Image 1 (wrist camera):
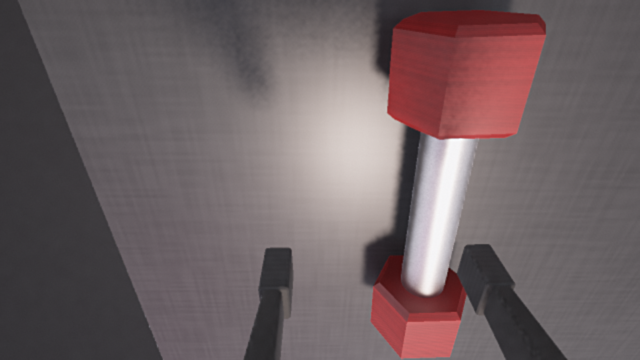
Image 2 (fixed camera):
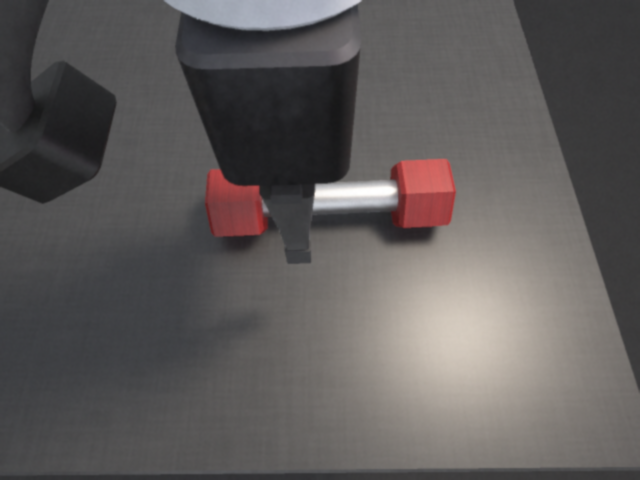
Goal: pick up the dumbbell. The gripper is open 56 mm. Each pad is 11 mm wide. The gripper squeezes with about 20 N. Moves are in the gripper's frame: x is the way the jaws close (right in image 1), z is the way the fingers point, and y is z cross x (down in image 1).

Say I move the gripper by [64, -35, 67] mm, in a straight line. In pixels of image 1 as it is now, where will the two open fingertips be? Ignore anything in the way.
[438, 95] and [562, 94]

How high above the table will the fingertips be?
11 mm

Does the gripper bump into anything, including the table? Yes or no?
Yes

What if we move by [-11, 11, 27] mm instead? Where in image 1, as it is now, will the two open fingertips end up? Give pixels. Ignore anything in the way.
[270, 234] and [403, 231]

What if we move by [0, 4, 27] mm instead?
[296, 220] and [433, 218]

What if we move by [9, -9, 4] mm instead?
[319, 232] and [488, 230]

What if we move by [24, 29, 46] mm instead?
[350, 235] and [463, 233]

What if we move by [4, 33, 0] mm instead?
[308, 323] and [453, 320]

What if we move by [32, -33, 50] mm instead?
[374, 113] and [510, 111]

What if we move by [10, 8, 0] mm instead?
[322, 277] and [483, 274]
